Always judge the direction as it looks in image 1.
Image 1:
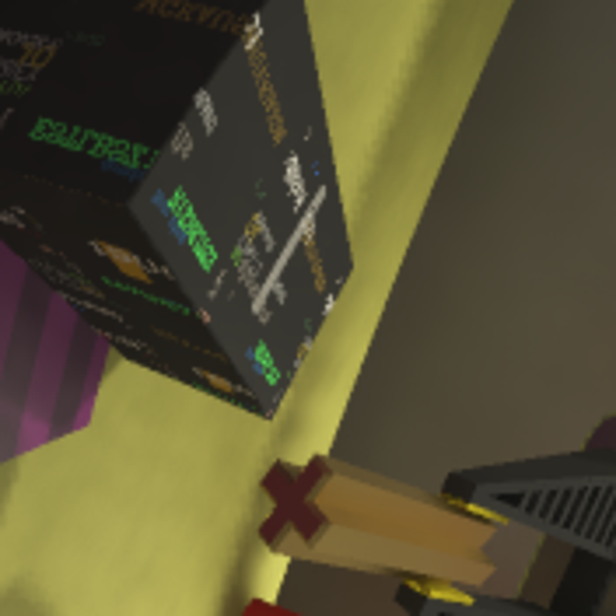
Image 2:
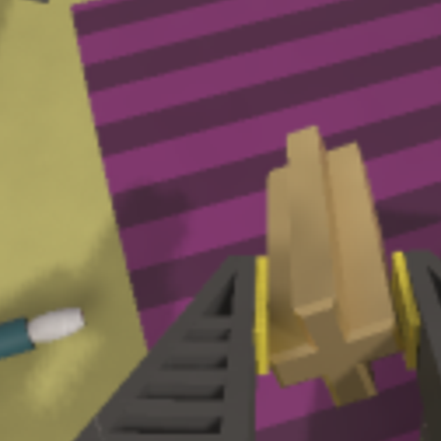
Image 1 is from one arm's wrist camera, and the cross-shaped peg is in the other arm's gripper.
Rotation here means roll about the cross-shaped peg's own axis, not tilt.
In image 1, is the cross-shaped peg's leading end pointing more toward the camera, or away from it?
Toward
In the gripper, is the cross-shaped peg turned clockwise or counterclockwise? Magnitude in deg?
19° clockwise
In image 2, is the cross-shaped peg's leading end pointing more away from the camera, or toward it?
Away
